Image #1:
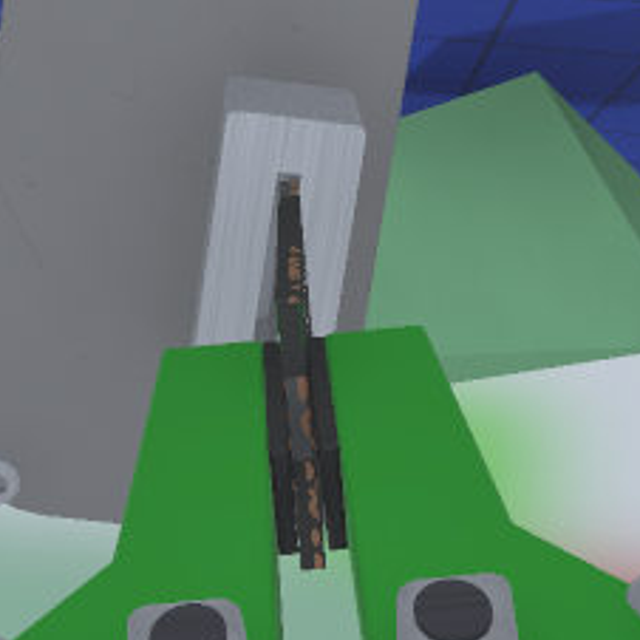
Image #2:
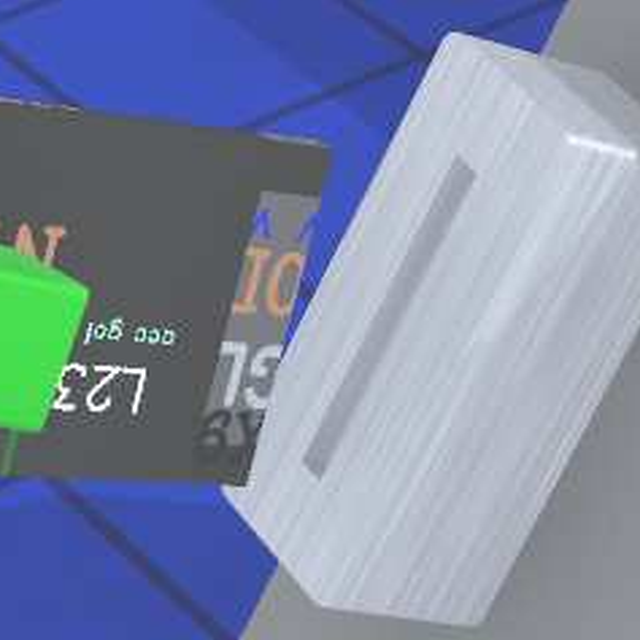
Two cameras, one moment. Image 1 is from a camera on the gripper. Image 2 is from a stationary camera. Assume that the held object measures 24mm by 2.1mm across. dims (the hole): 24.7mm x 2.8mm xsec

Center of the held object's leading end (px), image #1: [298, 285]
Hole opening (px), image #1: [274, 273]
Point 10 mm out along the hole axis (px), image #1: [278, 315]
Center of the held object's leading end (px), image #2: [282, 314]
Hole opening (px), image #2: [387, 319]
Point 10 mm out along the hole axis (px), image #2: [273, 296]
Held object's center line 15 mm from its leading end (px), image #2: [103, 298]
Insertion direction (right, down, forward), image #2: [0.74, 0.16, 0.65]
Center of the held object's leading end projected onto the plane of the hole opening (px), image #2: [359, 330]
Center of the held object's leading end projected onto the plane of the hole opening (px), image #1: [294, 258]

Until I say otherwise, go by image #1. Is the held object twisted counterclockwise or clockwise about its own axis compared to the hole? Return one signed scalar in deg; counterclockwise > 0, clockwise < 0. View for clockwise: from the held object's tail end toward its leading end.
13

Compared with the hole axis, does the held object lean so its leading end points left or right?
Right

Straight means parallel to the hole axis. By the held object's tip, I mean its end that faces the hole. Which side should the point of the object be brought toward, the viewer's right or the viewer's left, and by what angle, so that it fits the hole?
The viewer's left, 3°

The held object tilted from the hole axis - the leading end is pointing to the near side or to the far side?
Far side

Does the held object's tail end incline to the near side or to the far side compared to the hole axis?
Near side

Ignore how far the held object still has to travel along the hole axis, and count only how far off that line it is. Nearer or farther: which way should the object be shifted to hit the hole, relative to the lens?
Farther

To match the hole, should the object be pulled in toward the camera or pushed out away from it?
Pushed out

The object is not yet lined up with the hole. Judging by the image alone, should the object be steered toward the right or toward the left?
Toward the left

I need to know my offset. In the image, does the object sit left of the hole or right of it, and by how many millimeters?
Right of it, 2.5 mm

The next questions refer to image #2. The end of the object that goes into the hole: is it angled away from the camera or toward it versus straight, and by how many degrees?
Away from the camera, 2°

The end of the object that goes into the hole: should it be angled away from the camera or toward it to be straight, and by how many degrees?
Toward the camera, 2°
